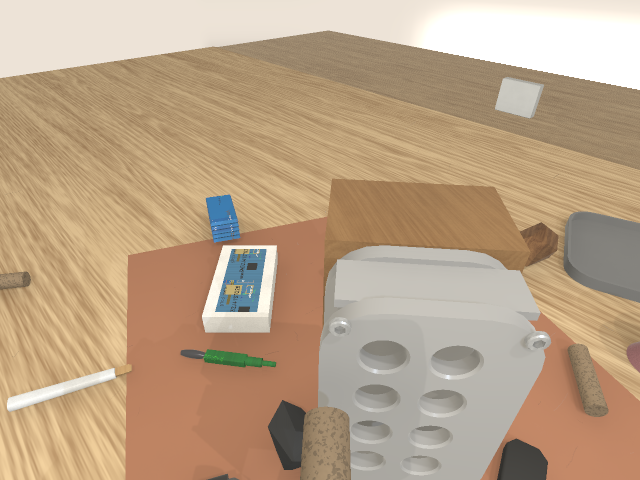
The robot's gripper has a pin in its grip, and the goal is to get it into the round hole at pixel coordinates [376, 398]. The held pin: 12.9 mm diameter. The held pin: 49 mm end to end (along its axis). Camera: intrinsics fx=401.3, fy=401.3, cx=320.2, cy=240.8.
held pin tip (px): (326, 419)
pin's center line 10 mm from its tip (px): (326, 455)
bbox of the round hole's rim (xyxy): [354, 386, 397, 410]
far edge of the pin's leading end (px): (327, 430)
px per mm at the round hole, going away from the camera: 1.8
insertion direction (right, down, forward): [0.08, -0.59, 0.80]
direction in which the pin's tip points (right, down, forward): [0.03, -0.60, 0.80]
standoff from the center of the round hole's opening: 11.1 mm
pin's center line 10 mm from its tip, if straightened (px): (324, 454)
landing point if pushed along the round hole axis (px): (329, 384)
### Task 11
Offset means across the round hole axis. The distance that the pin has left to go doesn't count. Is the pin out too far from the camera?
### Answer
No
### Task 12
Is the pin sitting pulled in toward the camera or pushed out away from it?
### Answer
Pulled in toward the camera, 6.2 mm.
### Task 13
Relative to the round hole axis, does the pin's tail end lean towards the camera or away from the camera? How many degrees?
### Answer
away, 1 degree
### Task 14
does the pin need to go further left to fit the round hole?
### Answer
no
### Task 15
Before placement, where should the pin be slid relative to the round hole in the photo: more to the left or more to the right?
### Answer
It should be slid more to the right.
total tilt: 3 degrees
